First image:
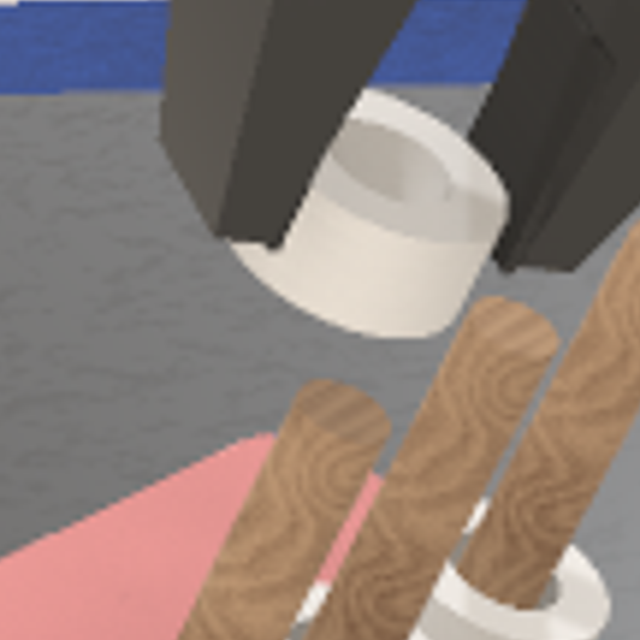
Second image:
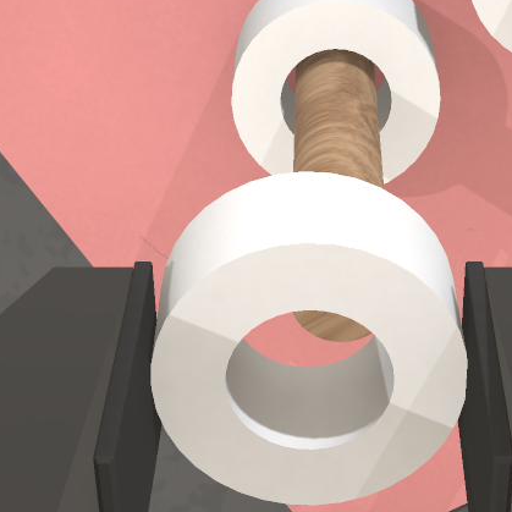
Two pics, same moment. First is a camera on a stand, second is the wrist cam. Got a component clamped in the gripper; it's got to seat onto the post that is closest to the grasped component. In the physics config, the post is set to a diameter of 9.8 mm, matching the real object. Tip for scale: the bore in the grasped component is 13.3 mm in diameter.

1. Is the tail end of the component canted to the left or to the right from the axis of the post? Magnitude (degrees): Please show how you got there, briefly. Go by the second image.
Leading end at [308, 302]
10 mm back along its center line: [309, 367]
If it were straight, that would be at [307, 367]
The difference has a component of 2.0 px to the right
At about 12.51 px/mm, that's 2.0 / 12.51 = 0.2 mm
Its tail end leans asin(0.2 / 10) = 1° that way, so its leading end points to the left
Answer: right, 1°
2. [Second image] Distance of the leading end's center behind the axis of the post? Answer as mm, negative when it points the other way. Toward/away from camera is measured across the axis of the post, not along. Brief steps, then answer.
The second image: leading end at [308, 302], post at [341, 298]
The first image: leading end at [339, 258], post at [344, 411]
Let g be the gap along the axis, d the offset away from the second image's camera, and s the offset to the right in the second image
s ≈ -3.0 mm
In the second image it looks 0.2 mm out along the axis: 0.52 g + 0.85 d + 0.02 s = 0.2
In the first image it looks 13.1 mm out along the axis: 0.86 g - 0.41 d + 0.32 s = 13.1
Solving: g = 12.8 mm, d = -7.5 mm
Answer: -7.5
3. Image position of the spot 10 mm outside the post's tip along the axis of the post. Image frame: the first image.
[383, 332]
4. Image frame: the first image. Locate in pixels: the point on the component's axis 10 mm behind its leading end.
[380, 178]
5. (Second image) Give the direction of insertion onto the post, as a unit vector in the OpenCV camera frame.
[-0.01, -0.58, 0.81]
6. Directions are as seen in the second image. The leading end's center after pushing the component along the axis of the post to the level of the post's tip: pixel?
[308, 229]
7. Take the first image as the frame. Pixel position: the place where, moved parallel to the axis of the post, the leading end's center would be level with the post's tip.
[290, 360]
